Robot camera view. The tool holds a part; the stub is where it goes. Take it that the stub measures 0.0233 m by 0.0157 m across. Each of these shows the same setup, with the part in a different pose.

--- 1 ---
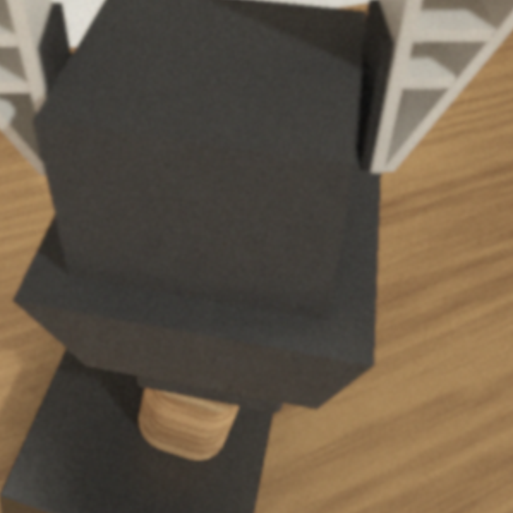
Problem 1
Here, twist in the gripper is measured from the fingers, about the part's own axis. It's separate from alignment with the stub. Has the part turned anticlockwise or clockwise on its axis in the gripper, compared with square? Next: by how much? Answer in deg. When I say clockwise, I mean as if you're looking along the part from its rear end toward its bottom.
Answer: 12° clockwise

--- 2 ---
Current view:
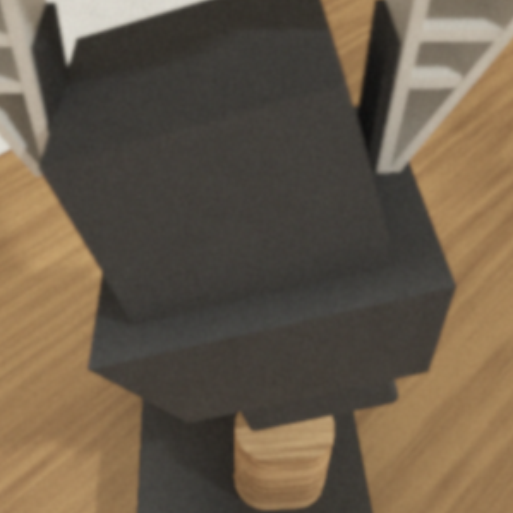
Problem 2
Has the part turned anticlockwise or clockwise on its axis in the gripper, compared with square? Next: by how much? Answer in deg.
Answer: 1° anticlockwise
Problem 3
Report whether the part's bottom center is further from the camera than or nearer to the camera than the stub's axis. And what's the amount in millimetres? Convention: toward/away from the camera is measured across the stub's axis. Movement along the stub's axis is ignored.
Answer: 2.1 mm further

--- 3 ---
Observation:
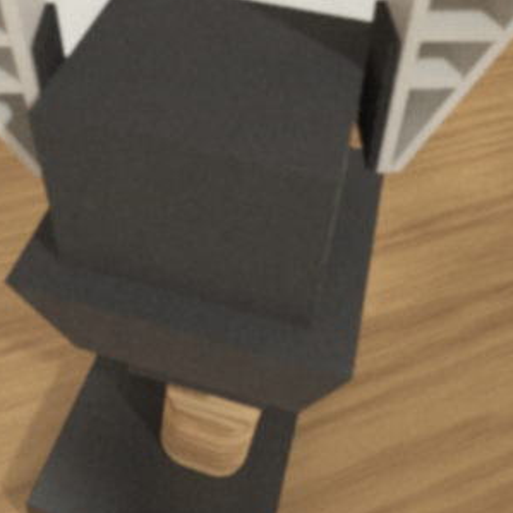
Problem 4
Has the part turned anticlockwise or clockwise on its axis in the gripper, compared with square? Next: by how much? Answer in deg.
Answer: 17° clockwise
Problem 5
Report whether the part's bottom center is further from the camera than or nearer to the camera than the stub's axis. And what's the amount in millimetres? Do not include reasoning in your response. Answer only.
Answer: 1.1 mm further

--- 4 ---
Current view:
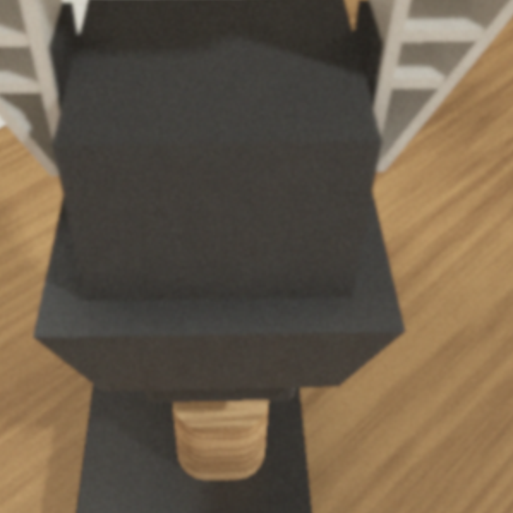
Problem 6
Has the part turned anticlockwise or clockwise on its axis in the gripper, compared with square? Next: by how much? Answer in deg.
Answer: 0°
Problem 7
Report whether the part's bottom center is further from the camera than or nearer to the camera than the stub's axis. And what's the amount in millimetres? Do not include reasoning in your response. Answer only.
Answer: 0.0 mm

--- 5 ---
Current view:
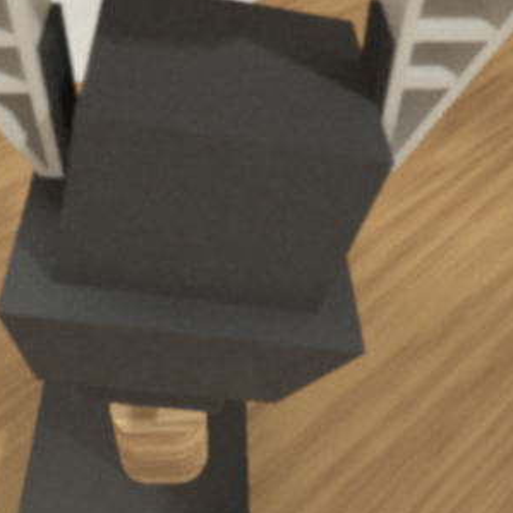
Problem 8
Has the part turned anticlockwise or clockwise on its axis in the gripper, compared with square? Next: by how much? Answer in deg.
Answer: 0°
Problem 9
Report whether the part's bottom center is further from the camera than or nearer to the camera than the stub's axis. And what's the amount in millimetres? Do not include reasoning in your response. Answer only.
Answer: 2.8 mm nearer

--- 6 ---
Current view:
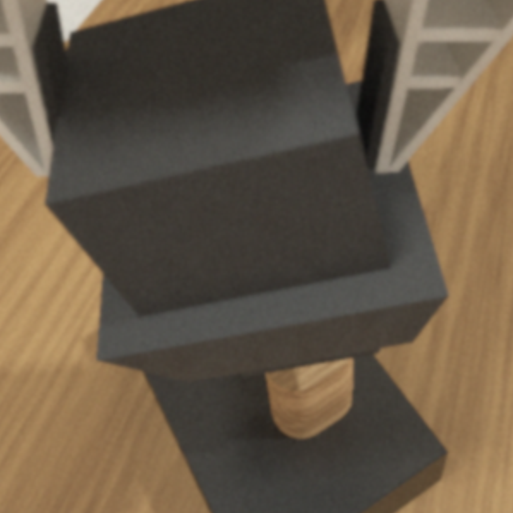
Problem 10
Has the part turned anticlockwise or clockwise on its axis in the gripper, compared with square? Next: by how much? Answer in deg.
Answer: 2° anticlockwise
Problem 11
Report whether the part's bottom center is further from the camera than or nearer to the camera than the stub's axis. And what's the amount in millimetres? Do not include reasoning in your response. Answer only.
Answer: 2.0 mm nearer

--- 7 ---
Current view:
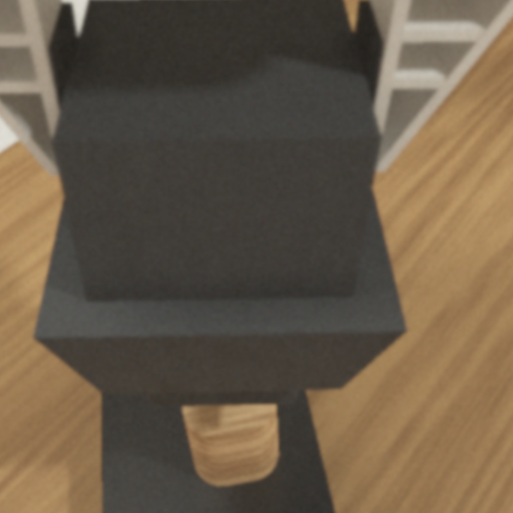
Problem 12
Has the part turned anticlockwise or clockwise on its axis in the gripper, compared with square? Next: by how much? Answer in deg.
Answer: 0°
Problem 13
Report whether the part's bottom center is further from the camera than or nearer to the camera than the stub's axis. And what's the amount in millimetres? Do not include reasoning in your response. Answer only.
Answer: 2.3 mm nearer

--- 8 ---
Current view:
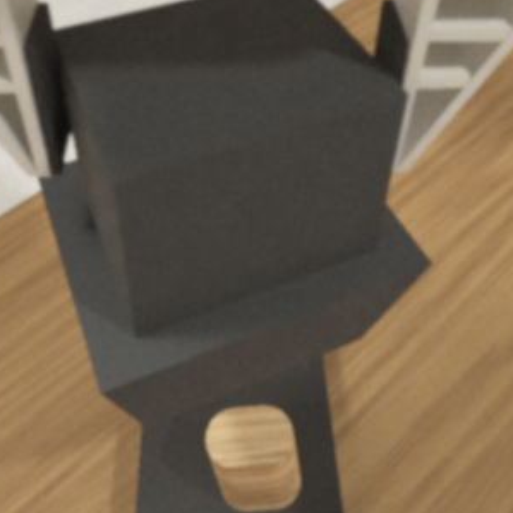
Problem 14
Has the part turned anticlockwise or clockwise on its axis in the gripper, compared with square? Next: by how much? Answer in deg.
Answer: 22° anticlockwise
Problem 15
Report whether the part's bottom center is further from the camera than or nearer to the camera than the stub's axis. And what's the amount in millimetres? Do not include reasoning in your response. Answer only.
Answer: 1.9 mm nearer
